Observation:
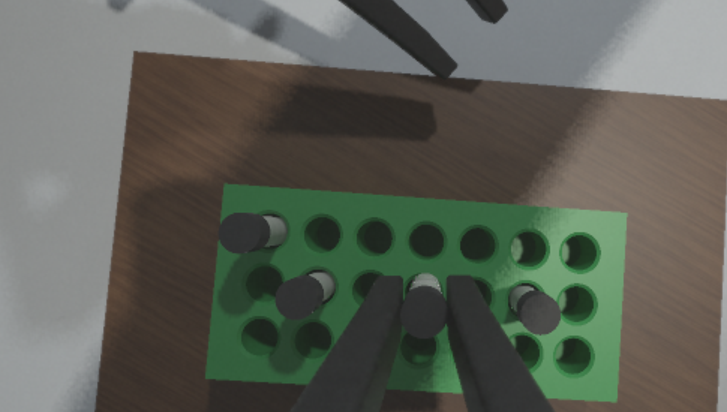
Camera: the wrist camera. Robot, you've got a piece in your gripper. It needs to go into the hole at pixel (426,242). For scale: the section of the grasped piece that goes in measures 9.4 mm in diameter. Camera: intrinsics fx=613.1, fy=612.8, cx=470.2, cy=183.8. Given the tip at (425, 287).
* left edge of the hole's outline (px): (408, 242)
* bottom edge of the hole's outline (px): (426, 260)
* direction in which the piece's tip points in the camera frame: [-0.07, 0.04, 1.00]
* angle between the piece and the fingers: 14°
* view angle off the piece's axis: 7°
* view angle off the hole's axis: 2°
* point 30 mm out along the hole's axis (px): (424, 245)
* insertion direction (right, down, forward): [-0.05, 0.06, 1.00]

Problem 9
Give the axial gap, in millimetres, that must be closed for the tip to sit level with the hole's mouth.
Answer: Unclear when looking along the axis: probably 0 to 7 mm. A look from the side would help.
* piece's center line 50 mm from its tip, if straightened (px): (421, 309)
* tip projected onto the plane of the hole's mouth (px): (425, 287)

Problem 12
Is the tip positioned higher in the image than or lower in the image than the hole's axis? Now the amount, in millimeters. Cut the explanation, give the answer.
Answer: lower, 14.5 mm

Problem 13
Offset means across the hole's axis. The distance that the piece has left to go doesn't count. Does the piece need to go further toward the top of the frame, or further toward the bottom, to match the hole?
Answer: Further toward the top

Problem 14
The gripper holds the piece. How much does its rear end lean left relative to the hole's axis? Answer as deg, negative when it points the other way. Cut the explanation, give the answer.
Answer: -1

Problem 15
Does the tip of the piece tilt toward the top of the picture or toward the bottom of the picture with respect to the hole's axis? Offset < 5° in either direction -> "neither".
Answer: neither
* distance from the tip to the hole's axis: 14.5 mm
